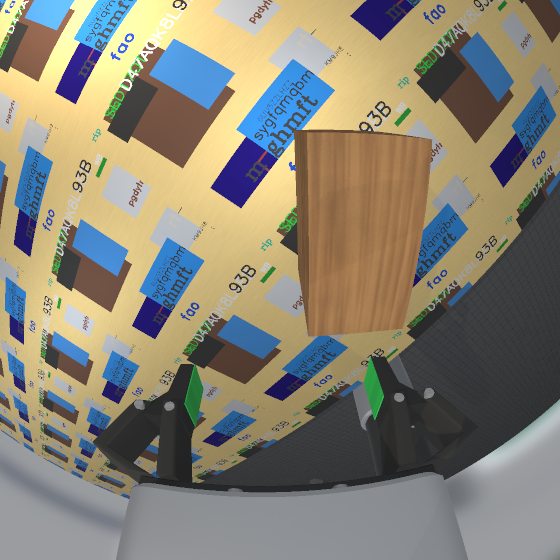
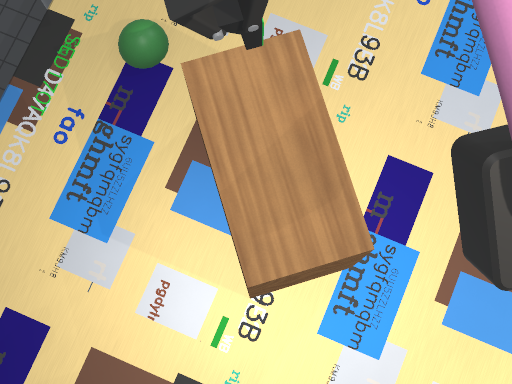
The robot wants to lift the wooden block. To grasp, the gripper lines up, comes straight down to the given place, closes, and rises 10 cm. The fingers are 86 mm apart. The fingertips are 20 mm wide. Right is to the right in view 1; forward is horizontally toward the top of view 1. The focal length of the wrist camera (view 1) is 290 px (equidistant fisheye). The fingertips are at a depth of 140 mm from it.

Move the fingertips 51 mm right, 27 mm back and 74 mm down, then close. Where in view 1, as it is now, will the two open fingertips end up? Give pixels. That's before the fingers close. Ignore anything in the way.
(290, 326) and (397, 319)

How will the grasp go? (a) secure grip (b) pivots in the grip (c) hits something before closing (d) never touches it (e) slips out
d

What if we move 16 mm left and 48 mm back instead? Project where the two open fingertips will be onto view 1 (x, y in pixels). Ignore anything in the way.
(189, 423) and (325, 421)

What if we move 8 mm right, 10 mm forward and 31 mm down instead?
(220, 324) and (369, 318)
